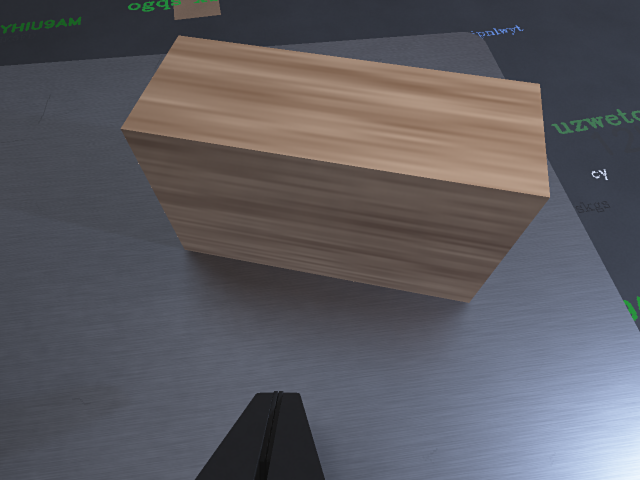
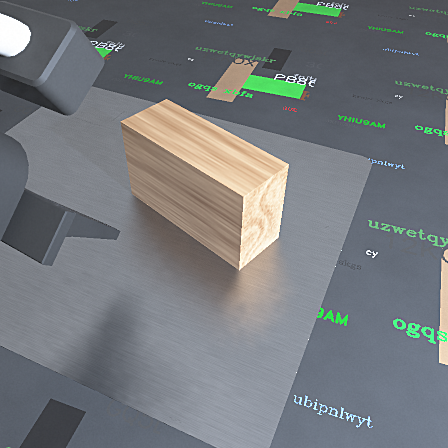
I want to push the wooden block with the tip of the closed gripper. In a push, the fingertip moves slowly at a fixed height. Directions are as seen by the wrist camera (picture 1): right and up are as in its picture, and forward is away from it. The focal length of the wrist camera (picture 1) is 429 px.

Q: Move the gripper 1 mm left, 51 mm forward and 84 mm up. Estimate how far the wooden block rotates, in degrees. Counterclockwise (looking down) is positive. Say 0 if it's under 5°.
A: -37

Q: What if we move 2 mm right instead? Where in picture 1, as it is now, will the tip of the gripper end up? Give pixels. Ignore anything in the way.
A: [287, 401]
